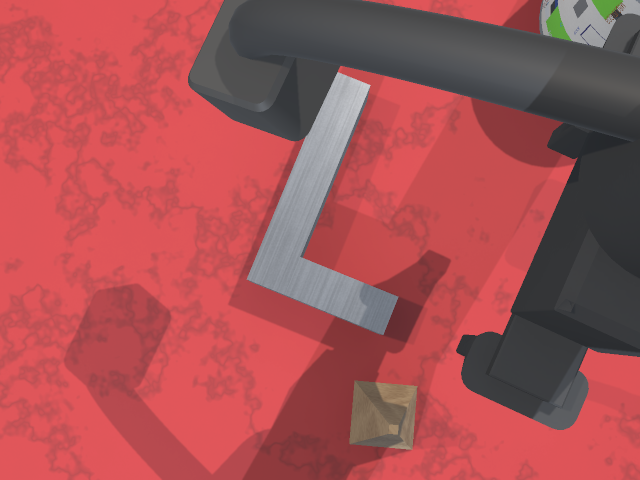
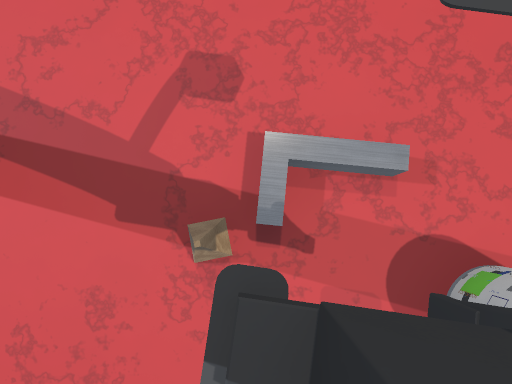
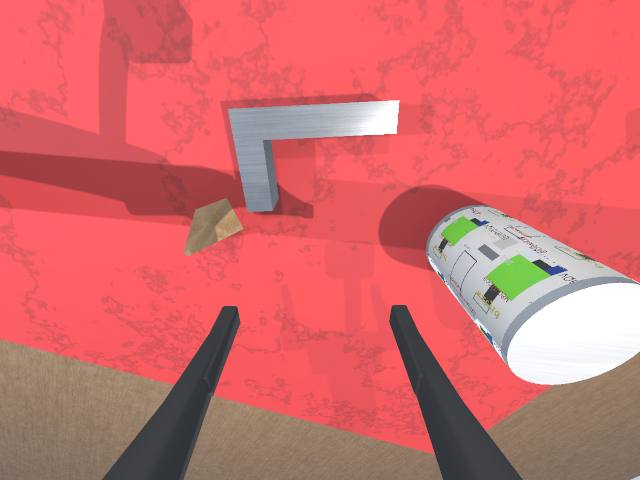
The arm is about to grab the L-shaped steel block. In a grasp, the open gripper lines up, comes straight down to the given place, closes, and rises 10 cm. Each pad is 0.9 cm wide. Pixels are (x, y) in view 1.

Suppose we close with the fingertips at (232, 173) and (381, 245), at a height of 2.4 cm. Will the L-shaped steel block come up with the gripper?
Yes
